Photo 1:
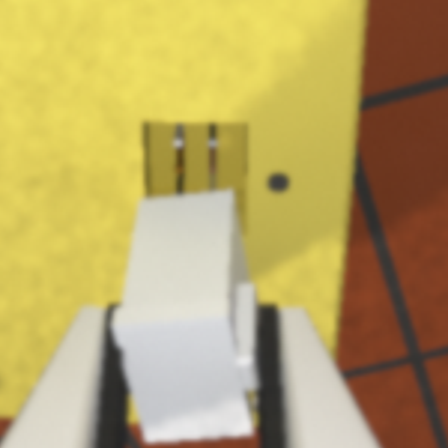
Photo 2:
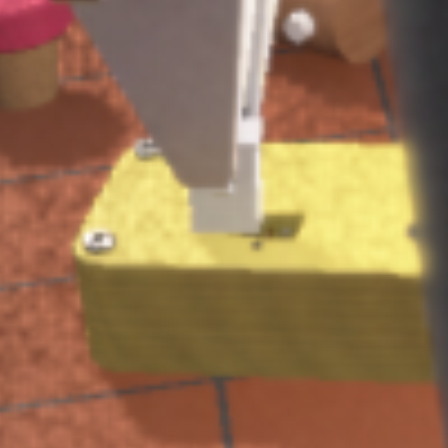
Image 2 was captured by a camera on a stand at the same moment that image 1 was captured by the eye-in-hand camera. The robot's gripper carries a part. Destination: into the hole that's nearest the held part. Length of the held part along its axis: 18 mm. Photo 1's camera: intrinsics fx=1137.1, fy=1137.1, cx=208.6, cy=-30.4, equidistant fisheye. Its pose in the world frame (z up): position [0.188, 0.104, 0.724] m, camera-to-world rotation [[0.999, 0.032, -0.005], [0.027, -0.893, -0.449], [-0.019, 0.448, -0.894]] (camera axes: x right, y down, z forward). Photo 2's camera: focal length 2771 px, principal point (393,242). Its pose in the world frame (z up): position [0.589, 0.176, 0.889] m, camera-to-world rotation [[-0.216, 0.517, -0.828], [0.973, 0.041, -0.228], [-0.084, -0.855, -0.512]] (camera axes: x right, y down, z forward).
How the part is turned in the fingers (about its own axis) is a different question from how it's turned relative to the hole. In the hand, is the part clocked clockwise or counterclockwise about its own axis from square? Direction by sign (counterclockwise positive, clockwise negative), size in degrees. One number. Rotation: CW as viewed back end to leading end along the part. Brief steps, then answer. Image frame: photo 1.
Across its leading end, its midline runs from (152,249) to (242,240)
Square in the fingers, that would run from (151,243) to (243,246)
So it's rolled about 9° counterclockwise
Answer: 9

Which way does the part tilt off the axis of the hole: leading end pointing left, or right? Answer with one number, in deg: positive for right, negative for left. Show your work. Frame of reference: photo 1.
Leading end at (197,245)
10 mm back along its center line: (190,316)
If it were straight, that would be at (194,320)
The difference has a component of 3.4 px left
At about 11.74 px/mm, that's 3.4 / 11.74 = 0.3 mm
Its back end leans asin(0.3 / 10) = 2° that way, so its leading end points right
Answer: 2

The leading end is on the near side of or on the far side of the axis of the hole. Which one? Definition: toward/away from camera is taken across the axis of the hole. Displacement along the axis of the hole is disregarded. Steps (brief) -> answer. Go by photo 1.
Photo 1: leading end at (197,245), hole at (195,180)
Photo 2: leading end at (227,222), hole at (267,225)
Let g be the gap along the axis, d the offset away from photo 1's camera, and s the offset to the right in photo 1
s ≈ 0.4 mm
In photo 1 it looks 6.0 mm out along the axis: 0.61 g + 0.8 d = 6.0
In photo 2 it looks 1.4 mm out along the axis: 0.86 g + 0.17 d - 0.47 s = 1.4
Solving: g = 0.4 mm, d = 7.2 mm
Answer: Far side

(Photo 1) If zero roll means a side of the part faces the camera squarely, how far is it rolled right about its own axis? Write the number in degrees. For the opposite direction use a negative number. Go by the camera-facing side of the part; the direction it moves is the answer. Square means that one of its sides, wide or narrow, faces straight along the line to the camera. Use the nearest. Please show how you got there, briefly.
Across its leading end, its midline runs from (152,249) to (242,240)
Square to the camera, that would run from (151,240) to (243,249)
So it's rolled about 14° left
Answer: -14

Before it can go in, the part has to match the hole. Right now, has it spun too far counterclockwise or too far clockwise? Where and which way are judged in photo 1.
counterclockwise

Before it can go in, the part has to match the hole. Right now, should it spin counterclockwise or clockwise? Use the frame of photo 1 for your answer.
clockwise

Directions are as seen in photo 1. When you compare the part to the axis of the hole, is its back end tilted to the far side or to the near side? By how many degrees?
Near side, 3°

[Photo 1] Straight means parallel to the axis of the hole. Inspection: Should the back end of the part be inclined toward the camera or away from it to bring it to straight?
The back end should be inclined 3° away from the camera.

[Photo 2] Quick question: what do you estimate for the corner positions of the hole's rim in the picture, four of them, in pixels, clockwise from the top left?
(238,211), (307,212), (296,239), (226,237)

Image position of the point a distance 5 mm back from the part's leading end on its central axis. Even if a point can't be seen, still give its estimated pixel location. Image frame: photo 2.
(225,197)

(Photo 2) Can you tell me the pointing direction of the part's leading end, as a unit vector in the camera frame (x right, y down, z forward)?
[0.03, 0.87, 0.50]

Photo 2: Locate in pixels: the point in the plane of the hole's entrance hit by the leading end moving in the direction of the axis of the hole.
(227,224)

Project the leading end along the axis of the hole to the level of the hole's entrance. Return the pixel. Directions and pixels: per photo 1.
(197,241)

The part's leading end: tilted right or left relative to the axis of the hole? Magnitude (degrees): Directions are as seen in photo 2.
Left, 3°
